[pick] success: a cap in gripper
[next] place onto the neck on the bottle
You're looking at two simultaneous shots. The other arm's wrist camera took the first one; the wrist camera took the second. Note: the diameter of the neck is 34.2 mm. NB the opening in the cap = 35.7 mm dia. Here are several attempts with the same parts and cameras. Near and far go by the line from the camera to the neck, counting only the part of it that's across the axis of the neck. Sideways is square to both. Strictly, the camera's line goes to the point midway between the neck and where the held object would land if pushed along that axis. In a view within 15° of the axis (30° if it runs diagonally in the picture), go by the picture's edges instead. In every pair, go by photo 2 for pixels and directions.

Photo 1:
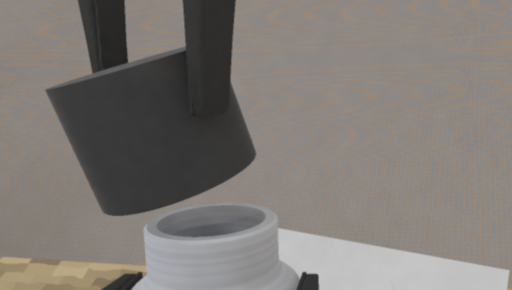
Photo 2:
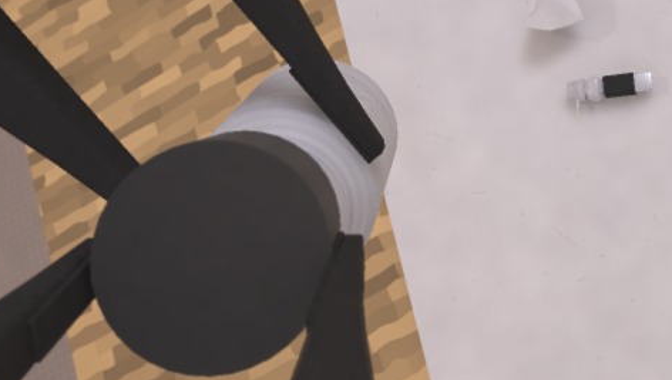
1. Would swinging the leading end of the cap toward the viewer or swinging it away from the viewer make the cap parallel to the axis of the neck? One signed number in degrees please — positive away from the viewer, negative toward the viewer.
-17
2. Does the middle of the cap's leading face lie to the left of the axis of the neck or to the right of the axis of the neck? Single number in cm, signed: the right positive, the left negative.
-0.4
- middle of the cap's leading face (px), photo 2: (243, 227)
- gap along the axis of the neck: 1.3 cm

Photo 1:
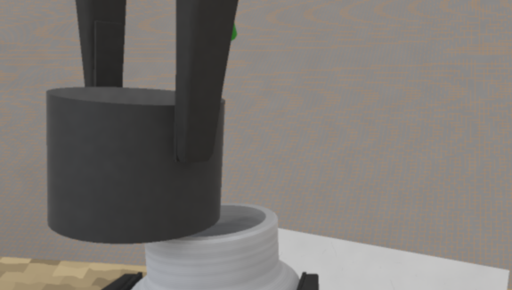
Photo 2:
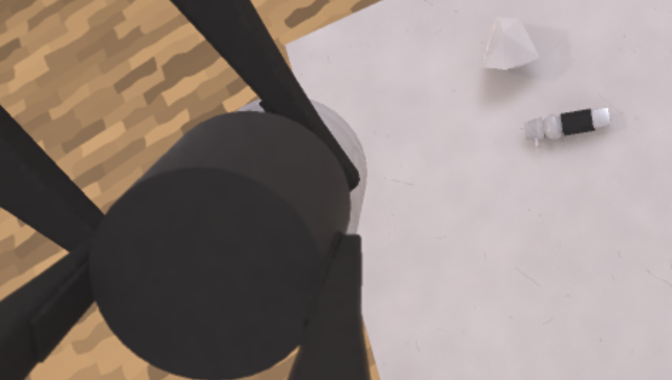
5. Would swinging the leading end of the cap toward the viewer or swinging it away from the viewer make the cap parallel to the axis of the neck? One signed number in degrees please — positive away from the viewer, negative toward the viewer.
5
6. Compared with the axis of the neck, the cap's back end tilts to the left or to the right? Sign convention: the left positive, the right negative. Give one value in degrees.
2
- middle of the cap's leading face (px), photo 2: (254, 202)
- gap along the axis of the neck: 0.4 cm

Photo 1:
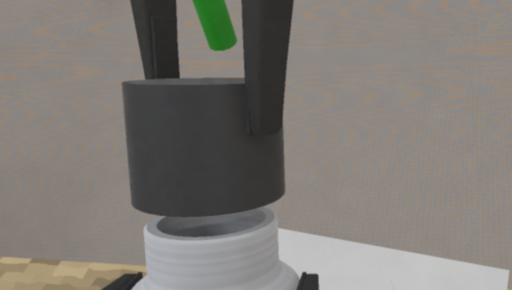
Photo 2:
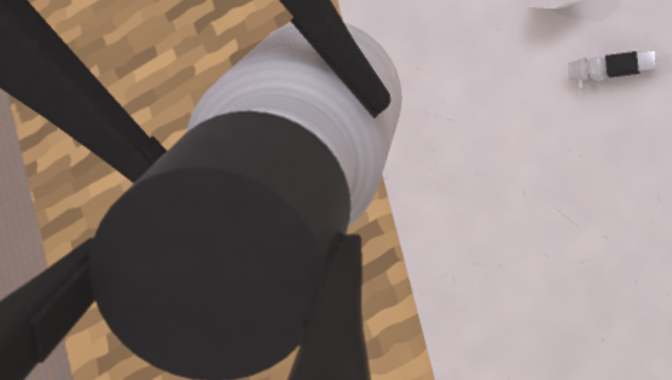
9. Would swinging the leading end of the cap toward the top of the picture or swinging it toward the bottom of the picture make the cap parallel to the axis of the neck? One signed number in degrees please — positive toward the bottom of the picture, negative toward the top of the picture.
0
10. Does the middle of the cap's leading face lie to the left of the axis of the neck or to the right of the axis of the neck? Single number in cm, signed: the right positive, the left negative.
0.0
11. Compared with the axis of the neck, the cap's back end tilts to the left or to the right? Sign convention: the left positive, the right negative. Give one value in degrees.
0
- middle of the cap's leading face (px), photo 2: (254, 202)
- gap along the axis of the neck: 0.7 cm

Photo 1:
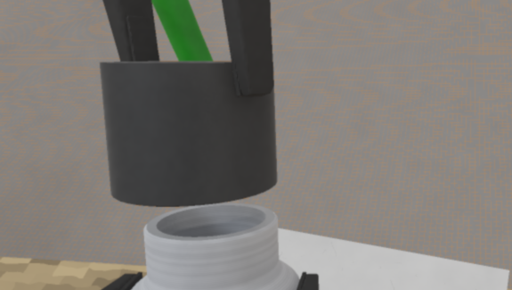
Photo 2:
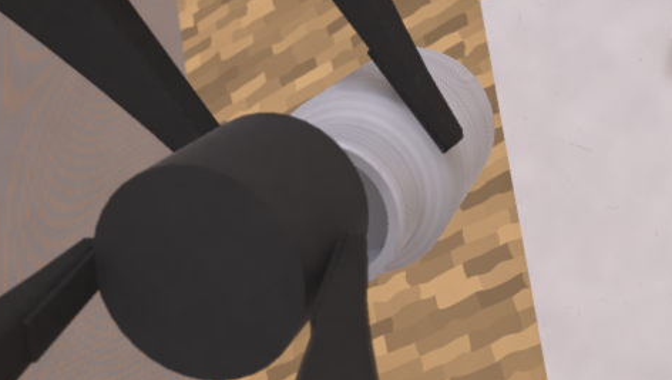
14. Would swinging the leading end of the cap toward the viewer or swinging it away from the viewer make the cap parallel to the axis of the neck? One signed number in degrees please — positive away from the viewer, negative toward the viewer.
0
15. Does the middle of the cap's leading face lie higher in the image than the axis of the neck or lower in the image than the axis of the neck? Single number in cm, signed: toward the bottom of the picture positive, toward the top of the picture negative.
-0.9
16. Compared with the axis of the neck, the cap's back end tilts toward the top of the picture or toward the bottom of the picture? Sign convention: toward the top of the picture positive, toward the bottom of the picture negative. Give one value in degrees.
0
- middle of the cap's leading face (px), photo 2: (277, 205)
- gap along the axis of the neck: 1.2 cm
